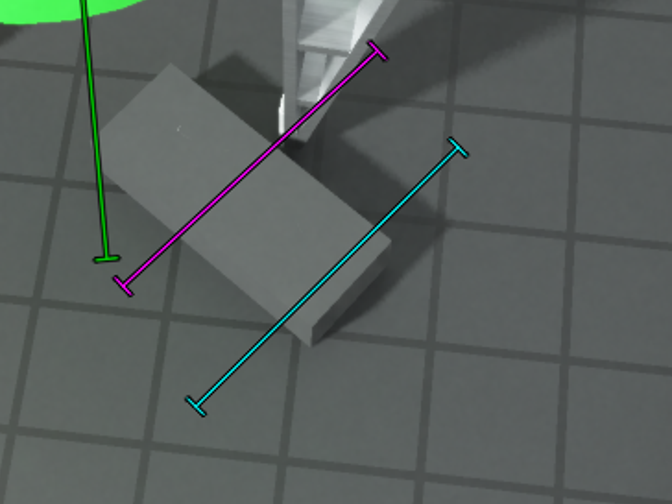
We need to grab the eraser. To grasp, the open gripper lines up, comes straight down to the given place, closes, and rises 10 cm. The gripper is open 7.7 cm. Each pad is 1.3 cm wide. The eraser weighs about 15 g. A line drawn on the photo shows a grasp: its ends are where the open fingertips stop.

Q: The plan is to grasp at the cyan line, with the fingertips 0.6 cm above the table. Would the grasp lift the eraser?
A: Yes
